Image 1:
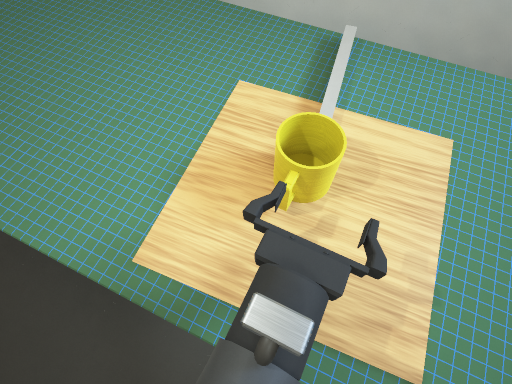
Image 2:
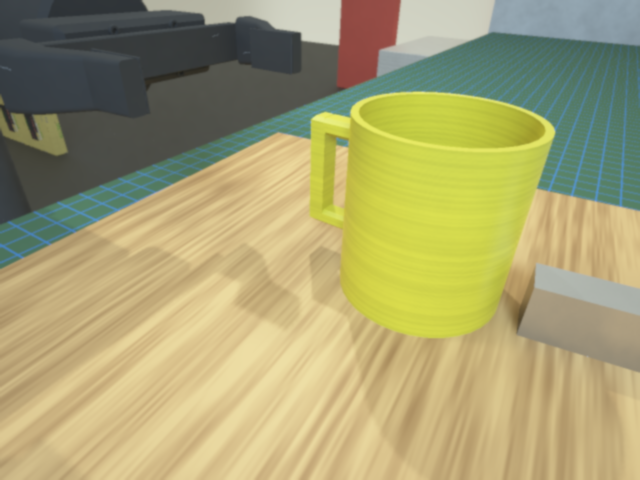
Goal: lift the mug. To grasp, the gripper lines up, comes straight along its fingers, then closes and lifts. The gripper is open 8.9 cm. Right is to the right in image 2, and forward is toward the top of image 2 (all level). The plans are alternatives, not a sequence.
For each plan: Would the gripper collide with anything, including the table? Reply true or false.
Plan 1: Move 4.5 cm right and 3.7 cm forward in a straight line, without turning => false
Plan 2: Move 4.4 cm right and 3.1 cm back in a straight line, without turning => false
